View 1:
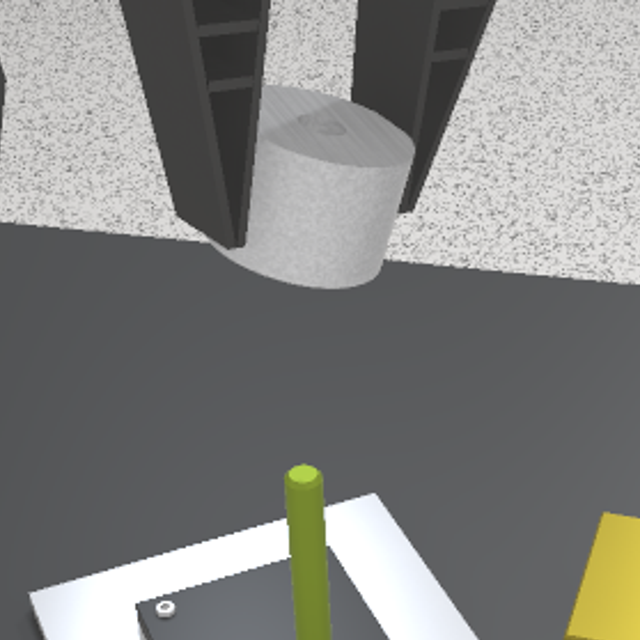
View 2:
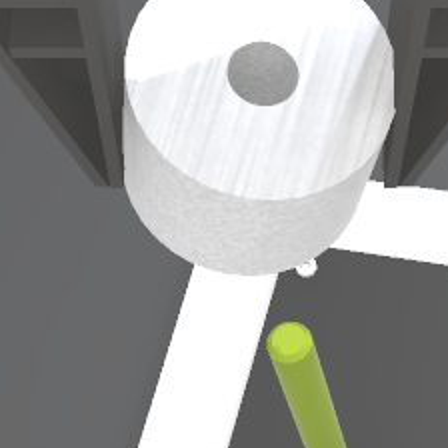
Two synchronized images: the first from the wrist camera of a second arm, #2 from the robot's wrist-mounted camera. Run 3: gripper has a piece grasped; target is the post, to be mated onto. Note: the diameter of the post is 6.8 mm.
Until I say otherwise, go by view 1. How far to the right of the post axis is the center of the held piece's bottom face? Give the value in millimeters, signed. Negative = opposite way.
0.6
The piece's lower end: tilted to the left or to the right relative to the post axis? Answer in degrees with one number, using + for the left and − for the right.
17
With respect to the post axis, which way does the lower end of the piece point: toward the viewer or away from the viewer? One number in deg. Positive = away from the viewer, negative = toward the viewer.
-5
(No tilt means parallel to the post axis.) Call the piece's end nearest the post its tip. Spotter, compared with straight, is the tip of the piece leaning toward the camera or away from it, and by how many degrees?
Toward the camera, 5°
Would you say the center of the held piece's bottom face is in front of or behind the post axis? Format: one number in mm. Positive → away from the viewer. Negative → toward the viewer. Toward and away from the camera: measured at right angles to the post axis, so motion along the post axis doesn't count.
1.9
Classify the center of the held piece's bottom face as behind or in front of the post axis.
behind
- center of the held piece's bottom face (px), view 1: (291, 243)
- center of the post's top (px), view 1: (303, 473)
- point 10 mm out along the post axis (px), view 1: (300, 427)
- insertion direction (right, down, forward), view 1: [0.02, 0.76, 0.65]
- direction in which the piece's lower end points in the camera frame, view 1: [-0.26, 0.79, 0.55]
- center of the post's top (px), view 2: (288, 339)
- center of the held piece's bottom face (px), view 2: (243, 163)
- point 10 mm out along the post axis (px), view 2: (277, 308)
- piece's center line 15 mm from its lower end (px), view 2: (257, 97)
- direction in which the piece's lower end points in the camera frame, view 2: [-0.11, 0.24, 0.97]
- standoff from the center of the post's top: 44.2 mm
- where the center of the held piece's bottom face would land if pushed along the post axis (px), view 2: (298, 331)
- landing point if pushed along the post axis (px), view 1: (305, 466)
